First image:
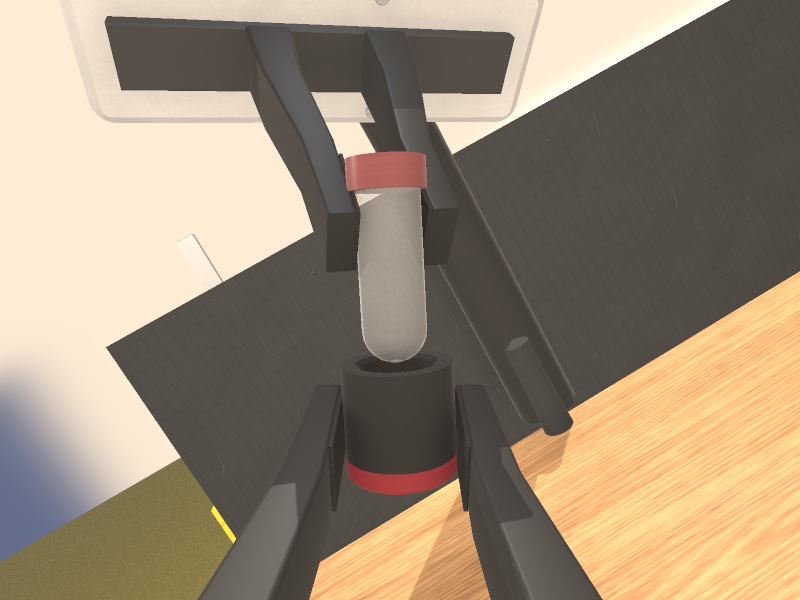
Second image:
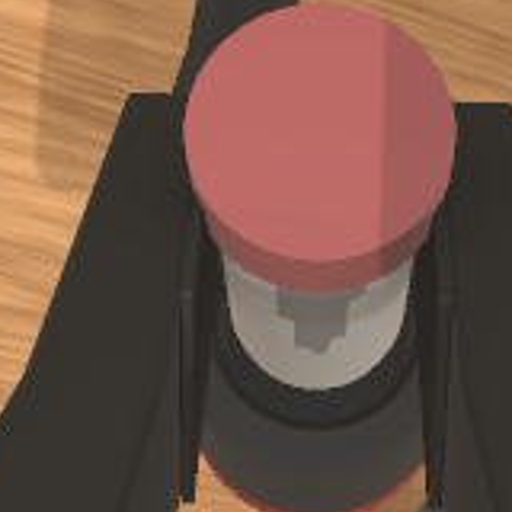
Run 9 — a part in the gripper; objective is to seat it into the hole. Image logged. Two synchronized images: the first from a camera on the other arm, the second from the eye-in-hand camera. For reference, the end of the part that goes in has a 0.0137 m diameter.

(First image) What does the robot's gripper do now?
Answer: It's lined up and straight, so guide it straight in.
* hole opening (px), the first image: (396,362)
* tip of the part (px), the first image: (396,360)
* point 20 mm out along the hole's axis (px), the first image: (391,267)
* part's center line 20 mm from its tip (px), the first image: (391,266)
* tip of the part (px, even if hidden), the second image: (316,320)
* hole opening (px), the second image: (316,316)
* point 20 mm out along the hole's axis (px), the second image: (318,238)
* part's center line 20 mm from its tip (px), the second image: (318,241)
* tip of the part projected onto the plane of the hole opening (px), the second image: (316,320)
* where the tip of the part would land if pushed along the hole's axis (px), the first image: (396,361)
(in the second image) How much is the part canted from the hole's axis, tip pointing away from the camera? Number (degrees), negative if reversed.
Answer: 0
